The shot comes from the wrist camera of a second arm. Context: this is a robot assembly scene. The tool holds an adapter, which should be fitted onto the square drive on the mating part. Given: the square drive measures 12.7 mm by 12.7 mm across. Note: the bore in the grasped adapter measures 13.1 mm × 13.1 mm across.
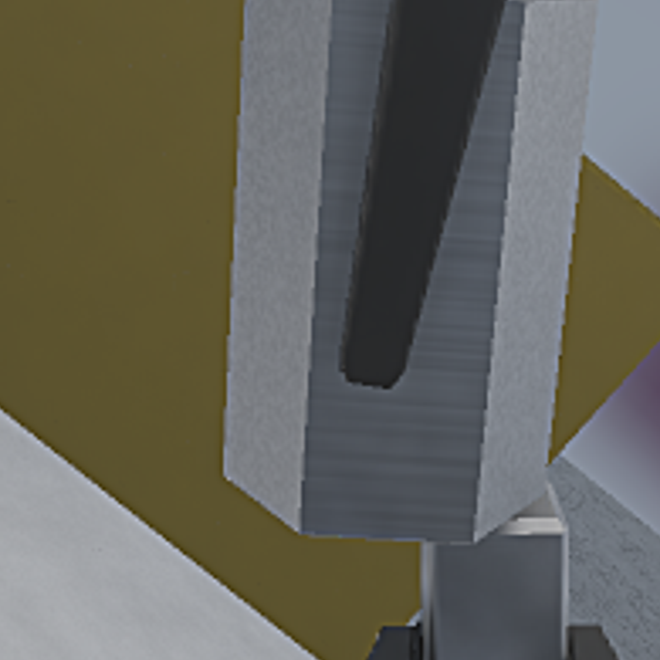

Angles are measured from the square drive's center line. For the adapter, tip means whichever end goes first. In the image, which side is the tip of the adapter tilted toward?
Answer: Left

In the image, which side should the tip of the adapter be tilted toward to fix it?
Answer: Right

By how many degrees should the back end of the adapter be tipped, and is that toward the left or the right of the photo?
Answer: 5°, toward the left.

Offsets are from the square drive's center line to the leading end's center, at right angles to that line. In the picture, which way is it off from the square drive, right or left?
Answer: left

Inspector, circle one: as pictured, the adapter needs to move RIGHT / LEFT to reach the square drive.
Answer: Right
